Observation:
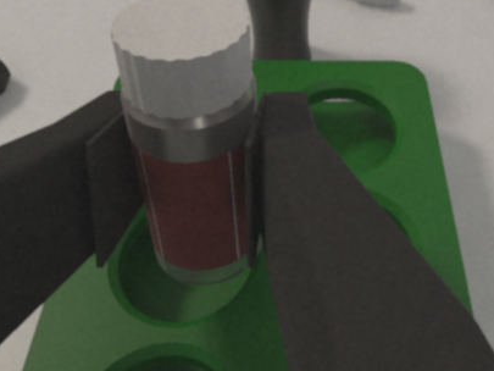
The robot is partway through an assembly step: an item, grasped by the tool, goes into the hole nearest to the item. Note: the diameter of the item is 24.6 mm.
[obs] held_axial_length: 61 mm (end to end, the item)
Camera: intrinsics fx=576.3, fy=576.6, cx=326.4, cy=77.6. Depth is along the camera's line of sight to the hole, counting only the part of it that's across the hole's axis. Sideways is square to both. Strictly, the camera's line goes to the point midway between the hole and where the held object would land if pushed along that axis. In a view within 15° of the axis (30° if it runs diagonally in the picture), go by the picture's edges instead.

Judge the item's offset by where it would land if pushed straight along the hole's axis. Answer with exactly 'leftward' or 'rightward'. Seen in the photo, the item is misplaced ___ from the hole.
rightward

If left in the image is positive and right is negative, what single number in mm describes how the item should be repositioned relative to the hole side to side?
+6.0 mm

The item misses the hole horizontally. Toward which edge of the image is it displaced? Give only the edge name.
right

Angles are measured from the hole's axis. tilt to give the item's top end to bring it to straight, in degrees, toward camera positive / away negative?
+8.2°

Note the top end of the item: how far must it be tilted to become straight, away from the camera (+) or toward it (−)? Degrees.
-8.2°

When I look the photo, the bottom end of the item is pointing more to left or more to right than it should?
left

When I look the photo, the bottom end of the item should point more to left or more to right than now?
right

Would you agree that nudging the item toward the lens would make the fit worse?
Yes

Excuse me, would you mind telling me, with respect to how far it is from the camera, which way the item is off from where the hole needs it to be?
Too near the camera
